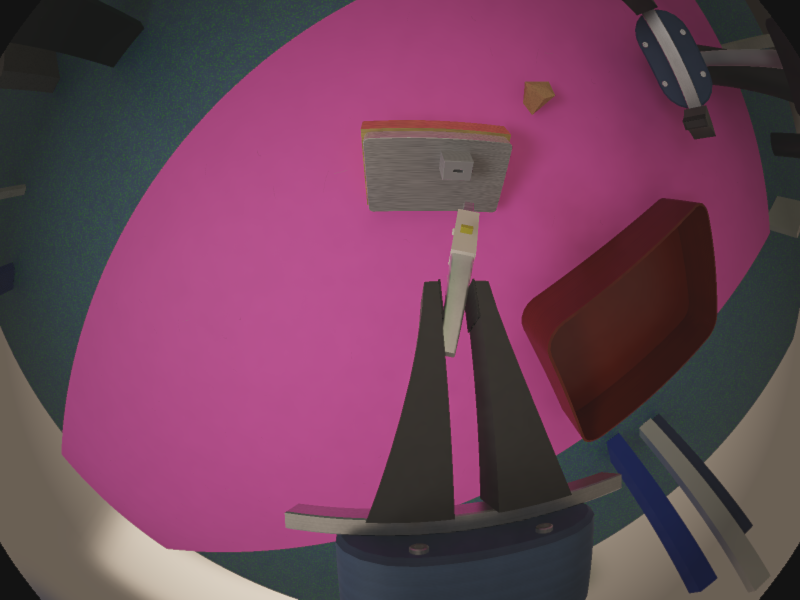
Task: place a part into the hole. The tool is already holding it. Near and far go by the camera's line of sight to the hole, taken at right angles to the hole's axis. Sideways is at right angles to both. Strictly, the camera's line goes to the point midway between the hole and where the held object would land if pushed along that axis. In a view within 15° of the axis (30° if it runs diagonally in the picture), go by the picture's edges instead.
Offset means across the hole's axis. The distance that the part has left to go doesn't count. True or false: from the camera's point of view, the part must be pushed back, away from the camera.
False
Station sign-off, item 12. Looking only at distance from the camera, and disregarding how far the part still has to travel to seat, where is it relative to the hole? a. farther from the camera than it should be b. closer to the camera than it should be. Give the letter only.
a
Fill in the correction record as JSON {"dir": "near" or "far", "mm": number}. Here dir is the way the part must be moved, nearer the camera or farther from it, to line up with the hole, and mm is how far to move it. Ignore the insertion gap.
{"dir": "near", "mm": 1}
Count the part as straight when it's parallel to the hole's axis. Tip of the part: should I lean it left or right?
Left.
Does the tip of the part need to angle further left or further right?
Further left
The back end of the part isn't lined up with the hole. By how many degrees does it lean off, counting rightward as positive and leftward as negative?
-14°
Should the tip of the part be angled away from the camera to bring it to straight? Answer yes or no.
no
